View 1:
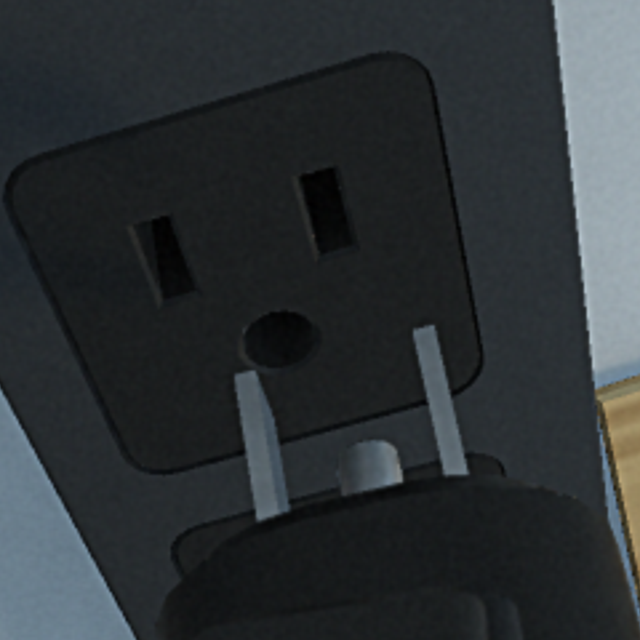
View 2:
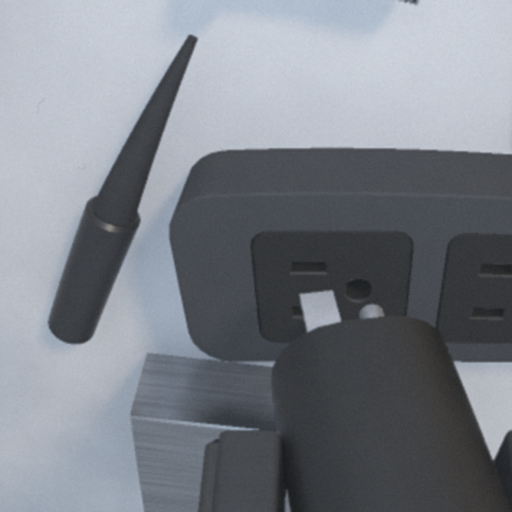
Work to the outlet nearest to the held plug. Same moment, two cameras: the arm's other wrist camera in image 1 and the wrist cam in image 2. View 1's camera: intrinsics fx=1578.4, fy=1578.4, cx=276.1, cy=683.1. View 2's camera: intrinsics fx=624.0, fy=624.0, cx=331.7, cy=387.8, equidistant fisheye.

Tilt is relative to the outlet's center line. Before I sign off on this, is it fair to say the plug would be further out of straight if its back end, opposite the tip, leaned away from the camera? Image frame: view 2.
Yes

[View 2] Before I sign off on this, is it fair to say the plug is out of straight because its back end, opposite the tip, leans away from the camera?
Yes

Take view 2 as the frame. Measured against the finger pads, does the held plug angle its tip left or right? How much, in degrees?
10 degrees left

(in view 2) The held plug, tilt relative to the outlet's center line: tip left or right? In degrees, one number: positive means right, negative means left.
-10

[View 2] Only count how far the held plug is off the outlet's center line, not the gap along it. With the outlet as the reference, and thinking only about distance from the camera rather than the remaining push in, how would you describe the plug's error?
Closer to the camera than the target

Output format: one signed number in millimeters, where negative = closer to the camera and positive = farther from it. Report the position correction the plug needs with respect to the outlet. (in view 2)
4.6

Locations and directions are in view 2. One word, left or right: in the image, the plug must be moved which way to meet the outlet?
left

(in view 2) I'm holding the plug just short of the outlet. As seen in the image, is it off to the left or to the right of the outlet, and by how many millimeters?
To the right, 2.0 mm
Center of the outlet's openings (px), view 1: [262, 289]
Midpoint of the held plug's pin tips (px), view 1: [352, 411]
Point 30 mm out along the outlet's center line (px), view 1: [320, 582]
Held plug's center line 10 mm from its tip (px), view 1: [375, 526]
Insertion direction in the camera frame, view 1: [-0.14, -0.80, 0.58]
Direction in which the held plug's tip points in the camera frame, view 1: [-0.14, -0.89, 0.43]
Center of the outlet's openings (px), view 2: [332, 290]
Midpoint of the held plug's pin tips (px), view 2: [341, 314]
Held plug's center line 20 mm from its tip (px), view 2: [362, 390]
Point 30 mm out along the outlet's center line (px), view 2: [332, 391]
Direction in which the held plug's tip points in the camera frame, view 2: [-0.18, -0.75, 0.63]
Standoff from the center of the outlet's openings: 13.5 mm
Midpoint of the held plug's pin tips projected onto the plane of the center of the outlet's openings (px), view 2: [340, 274]
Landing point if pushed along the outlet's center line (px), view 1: [324, 291]
